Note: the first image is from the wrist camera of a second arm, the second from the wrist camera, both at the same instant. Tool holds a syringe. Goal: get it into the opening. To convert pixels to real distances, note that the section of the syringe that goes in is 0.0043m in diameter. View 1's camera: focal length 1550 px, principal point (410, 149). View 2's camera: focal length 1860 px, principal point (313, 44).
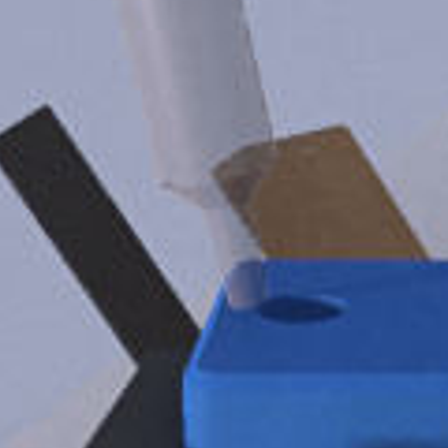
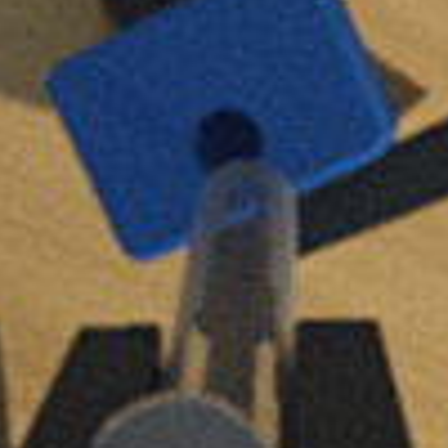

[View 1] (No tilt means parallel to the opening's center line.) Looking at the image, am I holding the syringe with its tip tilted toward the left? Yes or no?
No

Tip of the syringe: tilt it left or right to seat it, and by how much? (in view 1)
Left by 11°

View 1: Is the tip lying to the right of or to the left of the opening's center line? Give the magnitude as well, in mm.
left, 4 mm

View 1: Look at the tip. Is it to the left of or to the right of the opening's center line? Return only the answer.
left

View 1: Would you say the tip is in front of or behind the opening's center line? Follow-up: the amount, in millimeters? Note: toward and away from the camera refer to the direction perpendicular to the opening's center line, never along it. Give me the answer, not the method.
0 mm

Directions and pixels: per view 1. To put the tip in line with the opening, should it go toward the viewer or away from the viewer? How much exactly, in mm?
0 mm

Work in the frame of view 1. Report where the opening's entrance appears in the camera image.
(301, 308)

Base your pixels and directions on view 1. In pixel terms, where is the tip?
(249, 301)

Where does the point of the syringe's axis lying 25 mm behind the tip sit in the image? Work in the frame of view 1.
(184, 19)

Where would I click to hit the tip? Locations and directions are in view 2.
(249, 177)

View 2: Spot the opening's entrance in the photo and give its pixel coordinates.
(227, 144)

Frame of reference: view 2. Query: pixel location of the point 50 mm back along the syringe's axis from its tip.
(234, 335)

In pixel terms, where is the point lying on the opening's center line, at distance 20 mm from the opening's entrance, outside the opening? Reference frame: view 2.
(199, 158)

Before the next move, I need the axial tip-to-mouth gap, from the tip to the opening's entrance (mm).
1 mm

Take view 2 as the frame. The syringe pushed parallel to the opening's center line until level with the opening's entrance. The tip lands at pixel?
(250, 177)

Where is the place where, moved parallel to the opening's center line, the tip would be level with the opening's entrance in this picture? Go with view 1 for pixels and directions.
(250, 310)

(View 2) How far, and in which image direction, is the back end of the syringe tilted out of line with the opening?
6° to the right

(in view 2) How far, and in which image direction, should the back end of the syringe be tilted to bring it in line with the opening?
6° to the left

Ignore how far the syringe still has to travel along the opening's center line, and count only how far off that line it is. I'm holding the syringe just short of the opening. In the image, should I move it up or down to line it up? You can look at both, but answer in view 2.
up

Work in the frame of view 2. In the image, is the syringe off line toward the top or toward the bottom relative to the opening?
Toward the bottom
